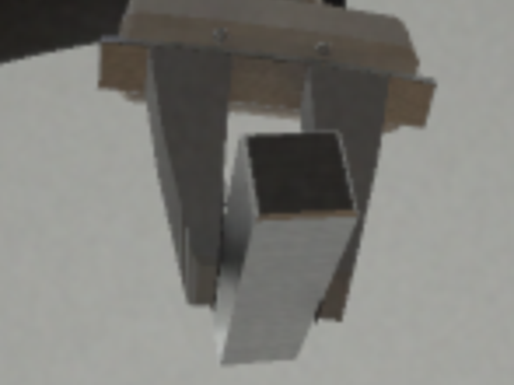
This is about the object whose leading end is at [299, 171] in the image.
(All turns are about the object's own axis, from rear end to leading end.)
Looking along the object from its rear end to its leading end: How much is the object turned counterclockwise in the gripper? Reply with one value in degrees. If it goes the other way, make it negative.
-12

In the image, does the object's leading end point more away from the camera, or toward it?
Toward

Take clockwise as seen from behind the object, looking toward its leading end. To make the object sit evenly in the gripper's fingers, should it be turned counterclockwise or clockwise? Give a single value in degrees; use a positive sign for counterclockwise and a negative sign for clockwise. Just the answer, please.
12
